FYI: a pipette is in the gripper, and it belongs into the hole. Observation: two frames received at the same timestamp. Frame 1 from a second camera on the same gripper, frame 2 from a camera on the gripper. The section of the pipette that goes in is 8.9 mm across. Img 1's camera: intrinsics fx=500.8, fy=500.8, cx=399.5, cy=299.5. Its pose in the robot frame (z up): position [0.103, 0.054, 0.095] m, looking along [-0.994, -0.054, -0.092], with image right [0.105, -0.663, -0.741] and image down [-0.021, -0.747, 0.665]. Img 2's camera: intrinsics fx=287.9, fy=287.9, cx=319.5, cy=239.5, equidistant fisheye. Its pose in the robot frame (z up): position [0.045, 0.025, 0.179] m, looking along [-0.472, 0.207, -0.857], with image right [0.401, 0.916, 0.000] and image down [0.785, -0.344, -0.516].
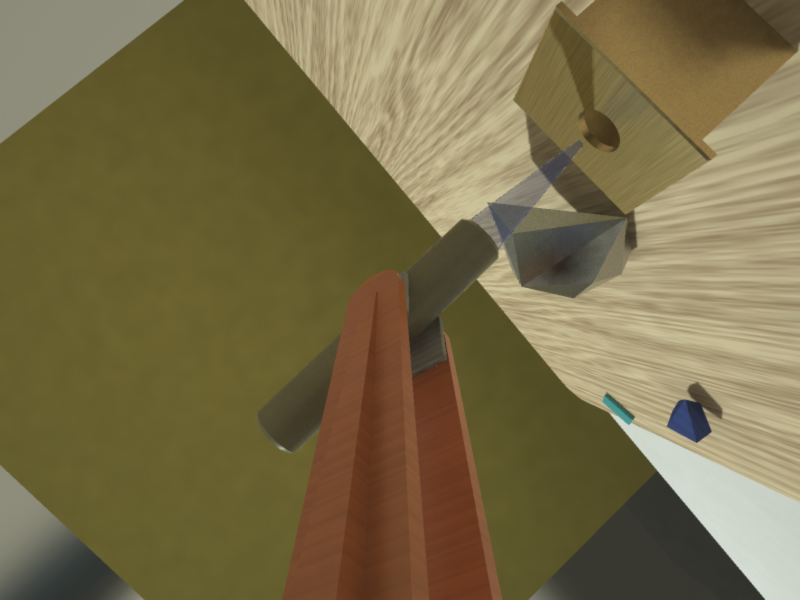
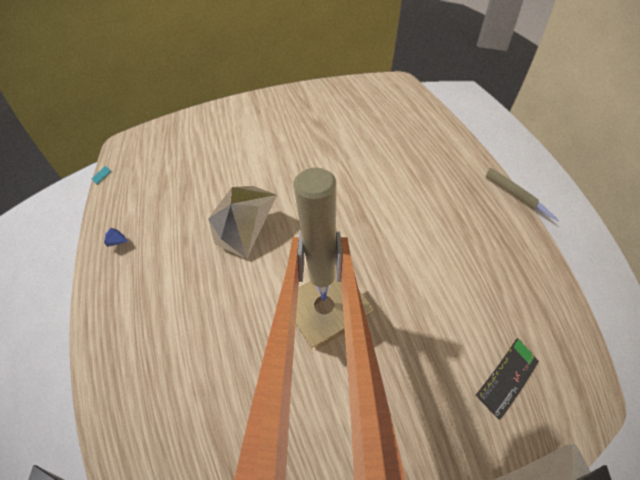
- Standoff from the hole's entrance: 4 mm
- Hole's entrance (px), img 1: [598, 131]
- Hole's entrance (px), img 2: [324, 304]
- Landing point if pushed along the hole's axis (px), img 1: [593, 131]
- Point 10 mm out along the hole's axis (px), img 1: [565, 161]
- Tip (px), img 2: [324, 299]
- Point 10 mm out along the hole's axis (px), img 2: [324, 298]
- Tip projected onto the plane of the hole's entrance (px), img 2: [324, 301]
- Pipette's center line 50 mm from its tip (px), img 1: [413, 302]
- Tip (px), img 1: [579, 143]
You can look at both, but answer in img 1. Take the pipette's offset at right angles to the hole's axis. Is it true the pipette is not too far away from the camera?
No
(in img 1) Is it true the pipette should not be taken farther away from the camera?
Yes
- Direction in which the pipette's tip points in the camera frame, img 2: [0.04, 0.53, 0.85]
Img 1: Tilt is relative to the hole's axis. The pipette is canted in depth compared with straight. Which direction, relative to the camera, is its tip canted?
Toward the camera
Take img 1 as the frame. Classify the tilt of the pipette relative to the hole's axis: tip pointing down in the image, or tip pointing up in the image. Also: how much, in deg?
Up, 2°
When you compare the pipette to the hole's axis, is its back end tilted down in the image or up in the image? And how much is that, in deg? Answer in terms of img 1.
Down, 2°
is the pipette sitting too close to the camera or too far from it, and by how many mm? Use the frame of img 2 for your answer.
too far from the camera, 2 mm
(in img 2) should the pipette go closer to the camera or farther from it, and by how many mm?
closer to the camera, 2 mm
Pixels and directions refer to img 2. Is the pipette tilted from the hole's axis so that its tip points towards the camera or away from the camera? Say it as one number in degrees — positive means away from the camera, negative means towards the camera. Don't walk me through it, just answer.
-1
